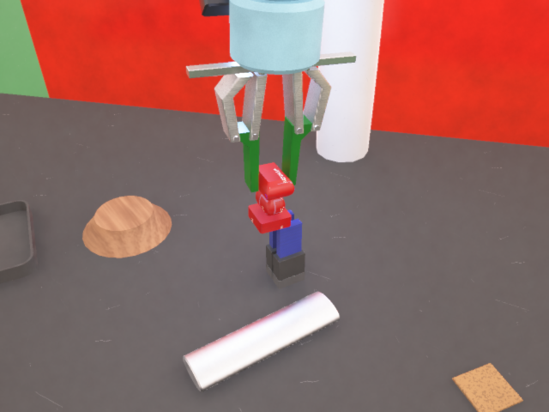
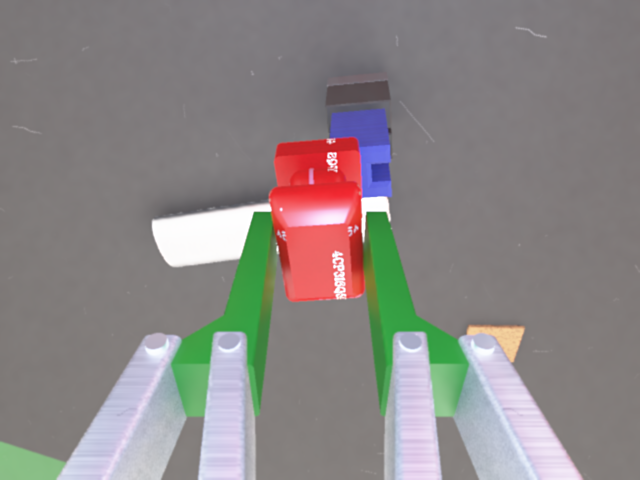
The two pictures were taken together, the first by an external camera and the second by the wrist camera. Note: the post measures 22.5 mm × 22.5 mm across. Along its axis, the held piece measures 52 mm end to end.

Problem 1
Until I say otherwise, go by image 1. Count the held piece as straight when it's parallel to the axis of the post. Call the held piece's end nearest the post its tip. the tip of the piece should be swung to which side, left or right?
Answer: right

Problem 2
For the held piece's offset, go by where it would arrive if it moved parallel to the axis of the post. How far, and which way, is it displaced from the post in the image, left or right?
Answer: 15 mm left

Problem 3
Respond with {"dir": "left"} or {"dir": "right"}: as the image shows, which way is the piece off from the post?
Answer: {"dir": "left"}

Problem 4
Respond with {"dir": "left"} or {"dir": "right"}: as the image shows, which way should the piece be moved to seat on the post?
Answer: {"dir": "right"}

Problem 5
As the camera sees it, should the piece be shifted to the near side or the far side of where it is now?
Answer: the far side

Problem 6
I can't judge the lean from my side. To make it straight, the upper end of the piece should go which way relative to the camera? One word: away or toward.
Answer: toward

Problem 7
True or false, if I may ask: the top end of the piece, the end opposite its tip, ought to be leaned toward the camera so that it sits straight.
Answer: True

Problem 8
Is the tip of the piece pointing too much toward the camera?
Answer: Yes

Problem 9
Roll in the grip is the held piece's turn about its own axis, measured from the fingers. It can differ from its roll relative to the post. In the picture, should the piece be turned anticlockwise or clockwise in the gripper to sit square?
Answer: clockwise

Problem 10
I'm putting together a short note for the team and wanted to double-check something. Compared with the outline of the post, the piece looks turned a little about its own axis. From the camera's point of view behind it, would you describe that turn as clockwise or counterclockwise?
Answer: Clockwise

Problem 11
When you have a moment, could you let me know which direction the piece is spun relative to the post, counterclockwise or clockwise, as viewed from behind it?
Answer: Clockwise
